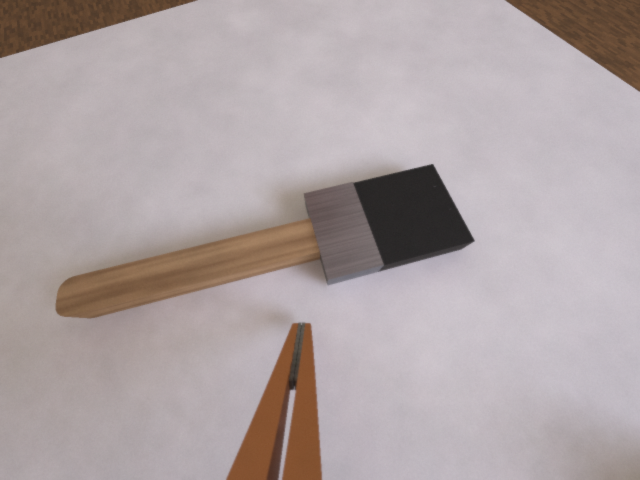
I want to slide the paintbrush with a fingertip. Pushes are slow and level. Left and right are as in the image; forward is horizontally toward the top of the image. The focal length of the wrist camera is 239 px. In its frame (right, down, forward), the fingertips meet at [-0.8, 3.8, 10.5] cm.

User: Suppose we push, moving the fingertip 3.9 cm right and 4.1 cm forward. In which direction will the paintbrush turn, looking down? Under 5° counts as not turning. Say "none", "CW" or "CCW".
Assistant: CCW

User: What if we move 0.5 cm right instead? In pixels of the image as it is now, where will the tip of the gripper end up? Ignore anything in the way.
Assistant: [313, 326]

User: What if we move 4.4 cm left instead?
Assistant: [203, 326]
